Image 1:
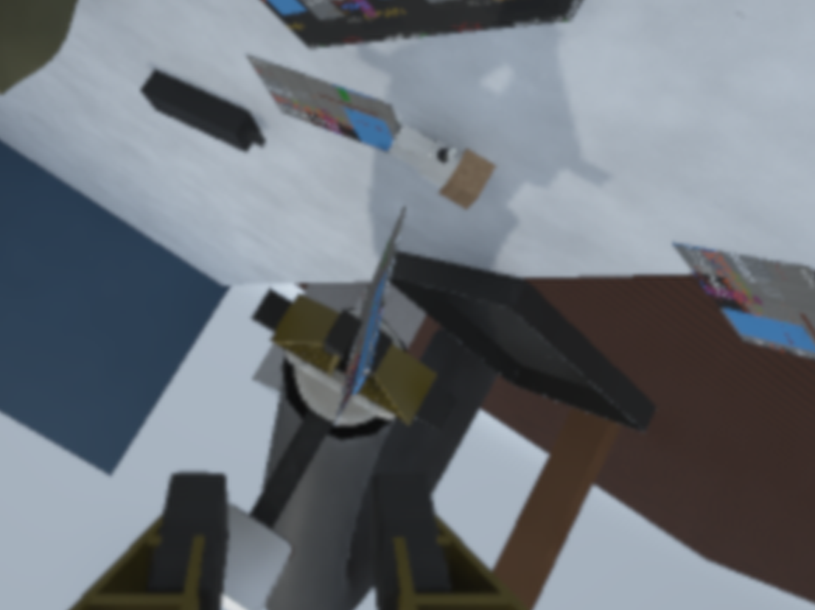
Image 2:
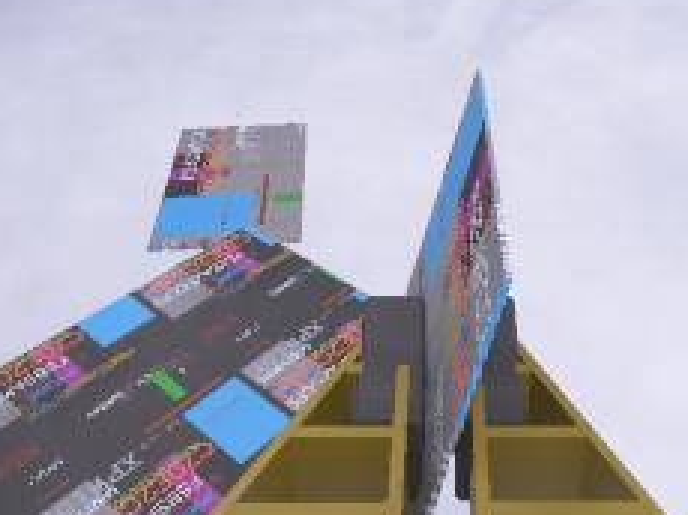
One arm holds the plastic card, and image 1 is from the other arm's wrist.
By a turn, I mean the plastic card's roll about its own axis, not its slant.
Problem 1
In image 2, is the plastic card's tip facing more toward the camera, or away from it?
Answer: away

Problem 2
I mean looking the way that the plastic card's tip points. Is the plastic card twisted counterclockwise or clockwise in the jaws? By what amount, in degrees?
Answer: 16.2° clockwise

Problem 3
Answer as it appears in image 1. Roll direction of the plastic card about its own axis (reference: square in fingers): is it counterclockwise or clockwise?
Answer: counterclockwise

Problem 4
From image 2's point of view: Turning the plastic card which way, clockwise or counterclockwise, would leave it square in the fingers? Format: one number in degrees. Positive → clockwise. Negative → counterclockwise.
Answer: -16.2

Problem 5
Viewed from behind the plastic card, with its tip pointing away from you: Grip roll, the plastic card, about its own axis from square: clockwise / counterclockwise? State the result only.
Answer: clockwise
